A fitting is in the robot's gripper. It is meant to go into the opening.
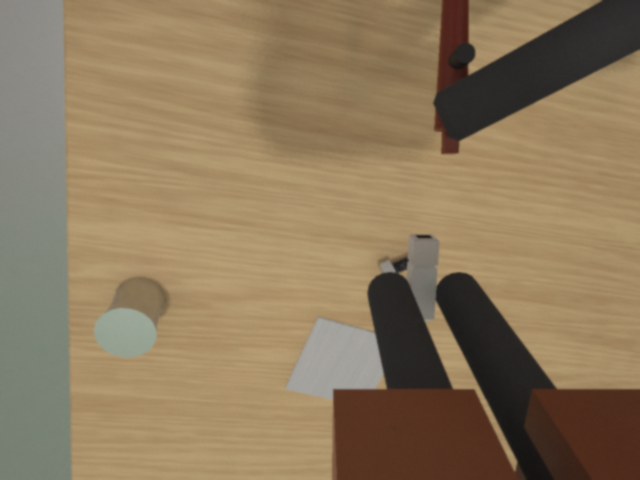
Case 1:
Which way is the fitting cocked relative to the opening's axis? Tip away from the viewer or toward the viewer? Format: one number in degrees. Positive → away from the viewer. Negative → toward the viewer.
-8
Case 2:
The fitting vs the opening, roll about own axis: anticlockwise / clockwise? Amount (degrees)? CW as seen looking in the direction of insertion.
Hard to tell from this view: probably between 27° clockwise and 6° anticlockwise. I'd look again from closer, or from another side.
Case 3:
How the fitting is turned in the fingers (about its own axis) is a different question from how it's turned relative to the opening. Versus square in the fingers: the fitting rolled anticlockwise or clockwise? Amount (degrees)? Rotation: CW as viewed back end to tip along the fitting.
Can't tell exactly from this view: somewhere between 9° clockwise and 23° anticlockwise. I'd look again from closer, or from another side.
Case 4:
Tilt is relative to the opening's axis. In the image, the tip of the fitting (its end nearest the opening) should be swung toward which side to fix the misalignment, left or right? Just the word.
left
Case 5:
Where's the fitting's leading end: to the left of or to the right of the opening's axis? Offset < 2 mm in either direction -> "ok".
Right
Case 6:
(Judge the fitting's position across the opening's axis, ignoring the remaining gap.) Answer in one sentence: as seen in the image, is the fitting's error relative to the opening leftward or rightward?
Its error is rightward.
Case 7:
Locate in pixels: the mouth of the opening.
[423, 236]
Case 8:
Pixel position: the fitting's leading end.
[449, 153]
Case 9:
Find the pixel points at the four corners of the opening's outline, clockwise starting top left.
[415, 234], [429, 234], [432, 238], [418, 238]
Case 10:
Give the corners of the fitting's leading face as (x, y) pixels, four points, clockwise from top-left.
[441, 154], [444, 153], [459, 153], [454, 154]
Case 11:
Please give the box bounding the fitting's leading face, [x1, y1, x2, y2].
[441, 153, 459, 154]
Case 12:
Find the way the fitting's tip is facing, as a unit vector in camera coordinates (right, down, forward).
[0.00, 0.99, 0.11]
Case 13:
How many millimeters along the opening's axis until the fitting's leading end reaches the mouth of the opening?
22.2 mm
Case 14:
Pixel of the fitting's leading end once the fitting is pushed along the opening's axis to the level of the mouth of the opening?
[443, 236]
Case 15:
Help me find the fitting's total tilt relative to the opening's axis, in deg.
8
